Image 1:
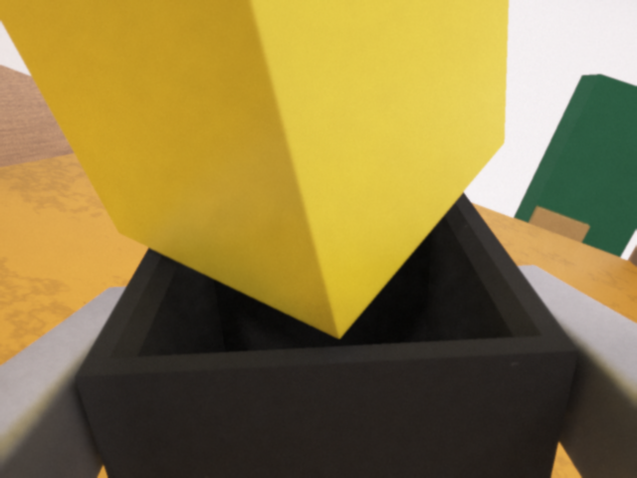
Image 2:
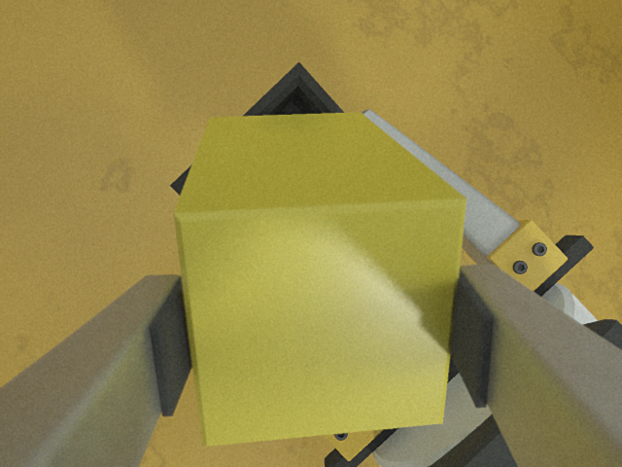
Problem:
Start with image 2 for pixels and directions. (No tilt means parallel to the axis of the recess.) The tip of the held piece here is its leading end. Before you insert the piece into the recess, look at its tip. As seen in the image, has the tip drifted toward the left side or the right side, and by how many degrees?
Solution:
The left side, 2 degrees
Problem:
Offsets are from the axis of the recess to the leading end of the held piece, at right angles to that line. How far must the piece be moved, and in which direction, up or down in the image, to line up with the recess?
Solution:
1 mm down
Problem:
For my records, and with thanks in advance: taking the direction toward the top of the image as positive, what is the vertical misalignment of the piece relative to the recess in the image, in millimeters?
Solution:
+1 mm
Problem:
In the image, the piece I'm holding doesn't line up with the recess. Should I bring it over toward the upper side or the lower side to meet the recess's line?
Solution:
lower
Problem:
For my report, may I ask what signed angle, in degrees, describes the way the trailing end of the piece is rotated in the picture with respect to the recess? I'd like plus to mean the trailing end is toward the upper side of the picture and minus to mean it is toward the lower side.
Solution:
-15°
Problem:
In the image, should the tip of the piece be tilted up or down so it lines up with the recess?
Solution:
down
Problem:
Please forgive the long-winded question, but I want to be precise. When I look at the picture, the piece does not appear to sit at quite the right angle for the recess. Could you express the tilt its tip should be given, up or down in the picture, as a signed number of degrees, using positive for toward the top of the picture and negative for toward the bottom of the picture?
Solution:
-15°
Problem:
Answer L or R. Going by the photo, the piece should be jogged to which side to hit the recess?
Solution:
R
